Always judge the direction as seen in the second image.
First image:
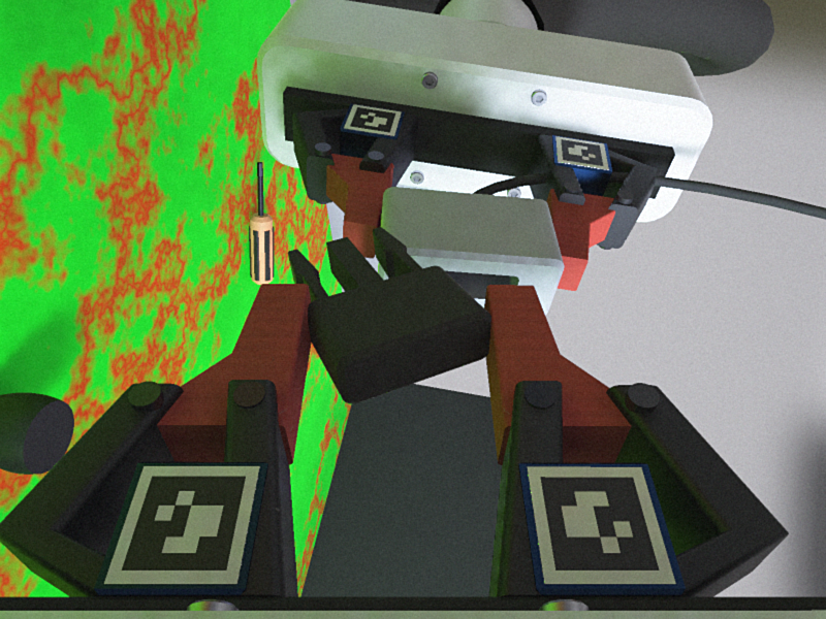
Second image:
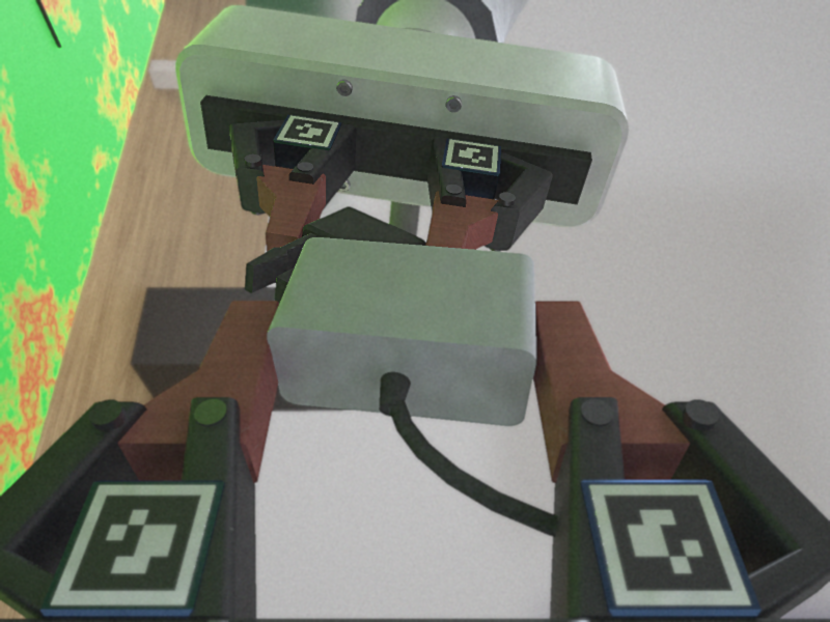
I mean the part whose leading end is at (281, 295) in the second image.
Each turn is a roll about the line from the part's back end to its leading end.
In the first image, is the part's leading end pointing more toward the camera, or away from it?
Away
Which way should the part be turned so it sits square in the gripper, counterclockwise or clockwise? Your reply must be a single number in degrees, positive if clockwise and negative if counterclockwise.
-5
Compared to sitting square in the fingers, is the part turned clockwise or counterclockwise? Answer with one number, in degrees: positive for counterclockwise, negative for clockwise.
-5
